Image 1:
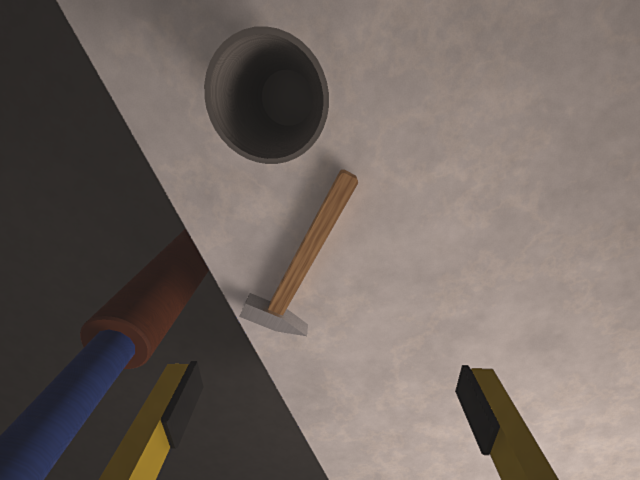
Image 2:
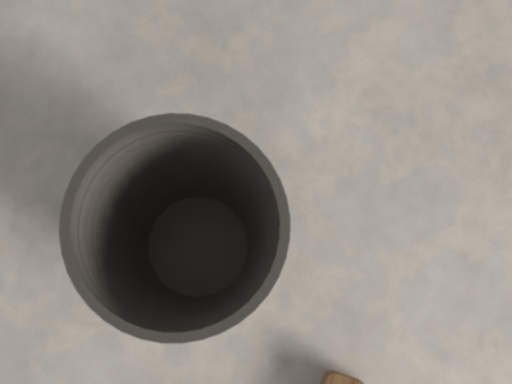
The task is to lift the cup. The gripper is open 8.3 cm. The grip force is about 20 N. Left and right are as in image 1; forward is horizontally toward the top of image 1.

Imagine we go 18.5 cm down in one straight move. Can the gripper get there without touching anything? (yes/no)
yes
